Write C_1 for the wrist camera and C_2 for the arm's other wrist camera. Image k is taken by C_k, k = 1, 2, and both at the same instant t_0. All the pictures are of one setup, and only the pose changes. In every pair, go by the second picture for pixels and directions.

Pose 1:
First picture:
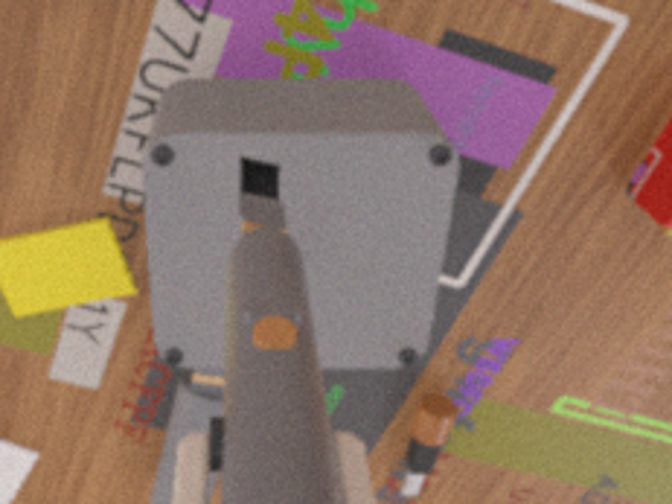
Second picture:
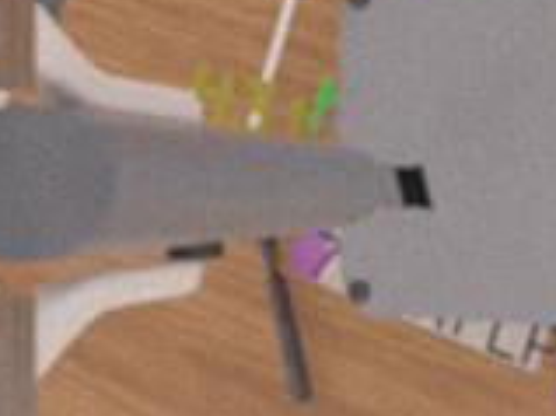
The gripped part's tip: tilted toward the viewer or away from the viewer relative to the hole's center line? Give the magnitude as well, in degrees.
0°

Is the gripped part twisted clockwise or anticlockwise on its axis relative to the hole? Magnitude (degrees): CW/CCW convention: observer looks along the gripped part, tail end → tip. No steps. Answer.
0°
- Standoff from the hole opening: 14.2 mm

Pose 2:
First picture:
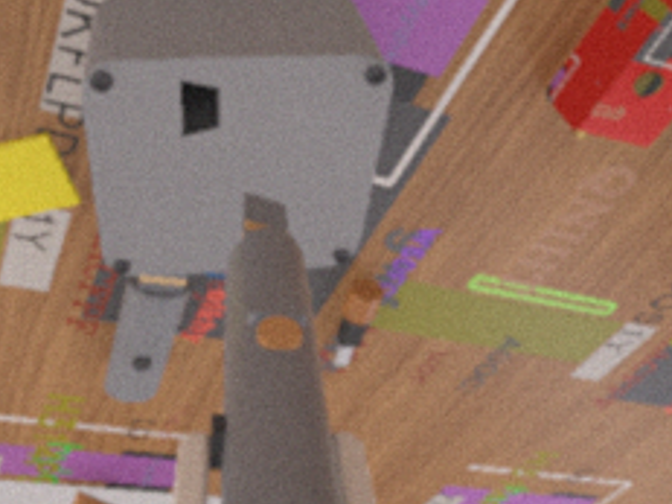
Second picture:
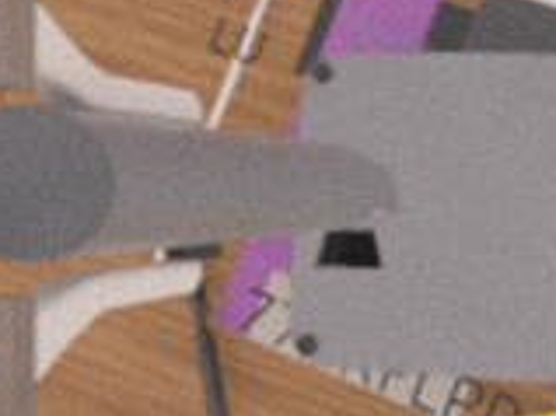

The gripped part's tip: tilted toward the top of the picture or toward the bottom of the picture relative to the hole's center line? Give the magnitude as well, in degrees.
5° up

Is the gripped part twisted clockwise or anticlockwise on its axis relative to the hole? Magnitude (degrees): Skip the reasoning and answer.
2° clockwise
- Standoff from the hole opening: 28.5 mm

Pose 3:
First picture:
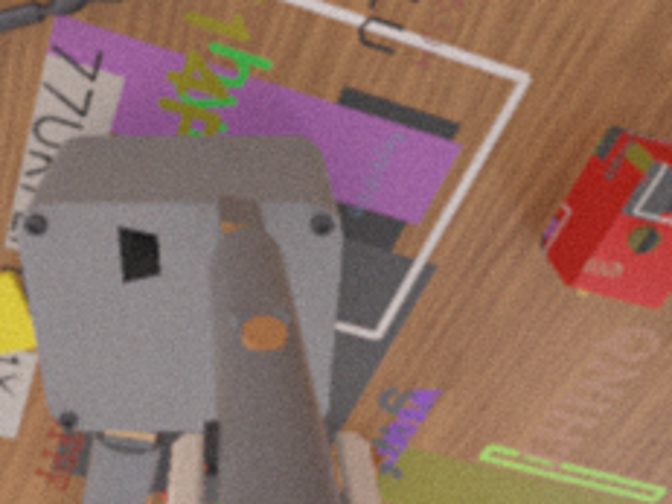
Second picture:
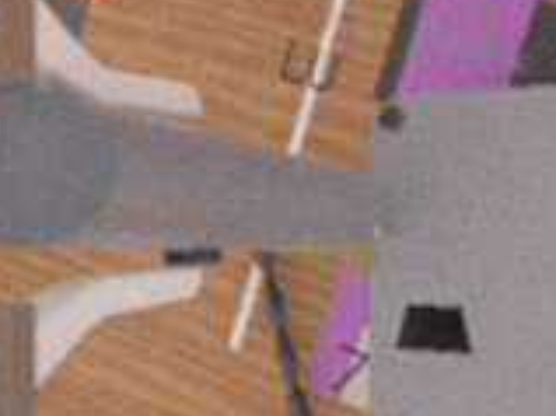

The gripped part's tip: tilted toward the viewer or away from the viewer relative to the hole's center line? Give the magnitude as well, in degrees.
1° away

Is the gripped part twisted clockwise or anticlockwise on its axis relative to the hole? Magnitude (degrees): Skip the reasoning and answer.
0°
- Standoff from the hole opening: 2.9 mm

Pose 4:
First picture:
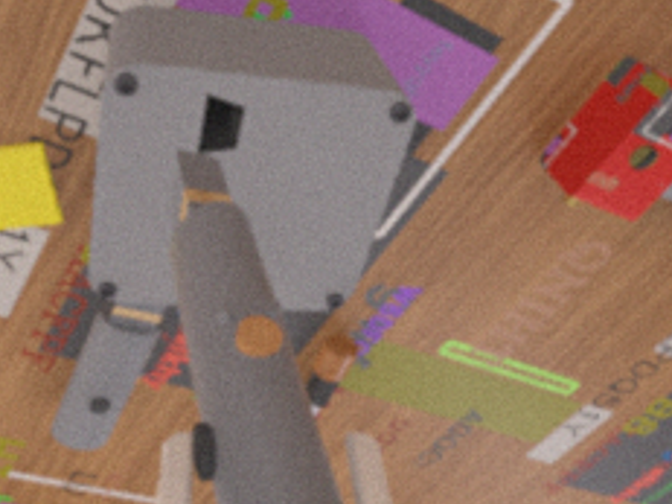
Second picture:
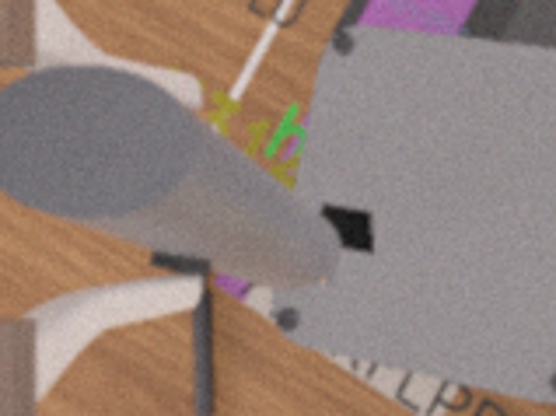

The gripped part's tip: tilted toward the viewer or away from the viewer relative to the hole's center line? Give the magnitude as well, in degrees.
6° away

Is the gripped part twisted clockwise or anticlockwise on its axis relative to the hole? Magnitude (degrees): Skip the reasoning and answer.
2° anticlockwise
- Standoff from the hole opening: 19.9 mm
